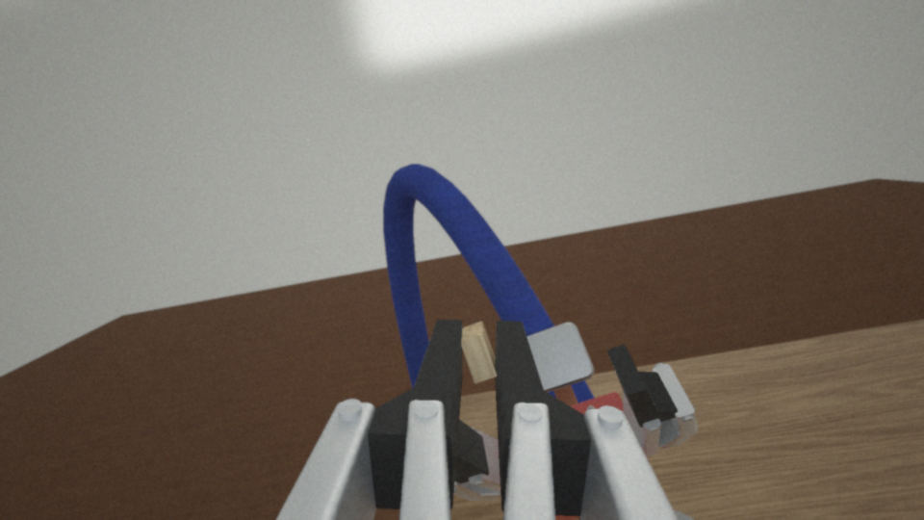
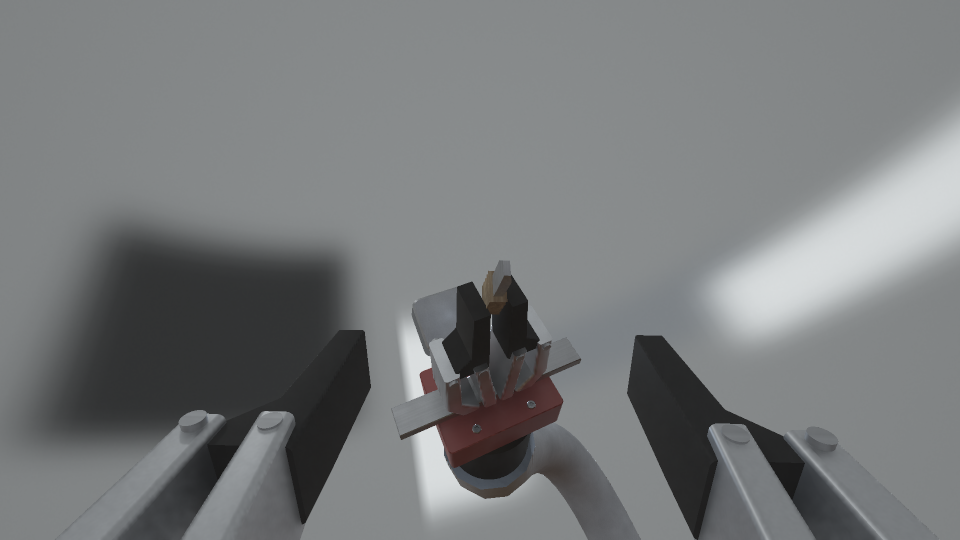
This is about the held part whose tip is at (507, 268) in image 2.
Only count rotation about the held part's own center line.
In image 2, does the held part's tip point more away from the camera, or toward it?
toward
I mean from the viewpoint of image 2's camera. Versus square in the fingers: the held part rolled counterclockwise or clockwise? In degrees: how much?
clockwise, 20 deg
